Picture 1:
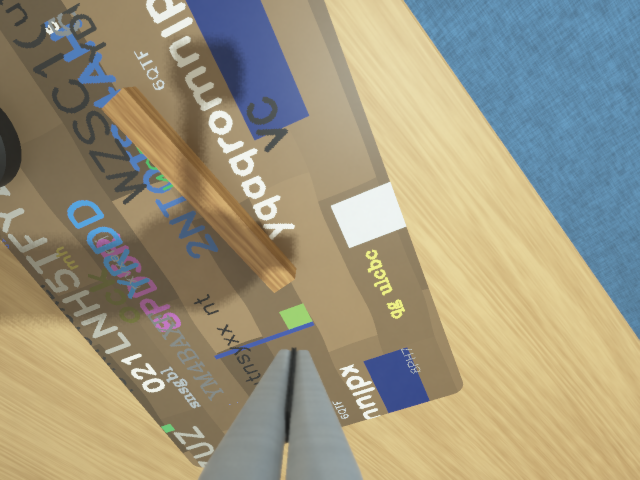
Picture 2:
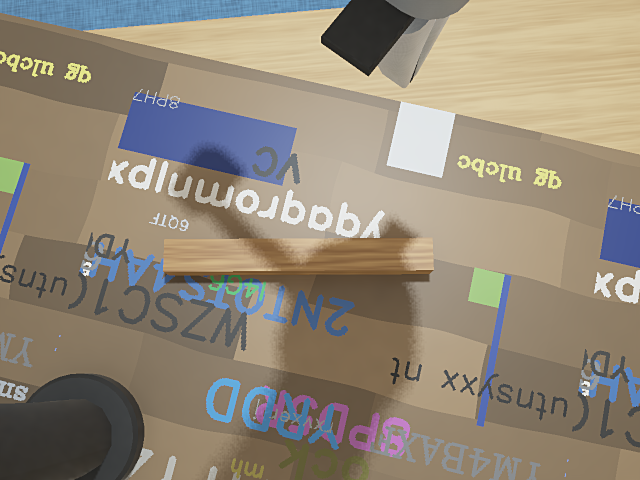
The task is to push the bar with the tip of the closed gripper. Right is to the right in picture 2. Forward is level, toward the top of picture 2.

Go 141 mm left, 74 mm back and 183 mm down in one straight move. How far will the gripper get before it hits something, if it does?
About 235 mm
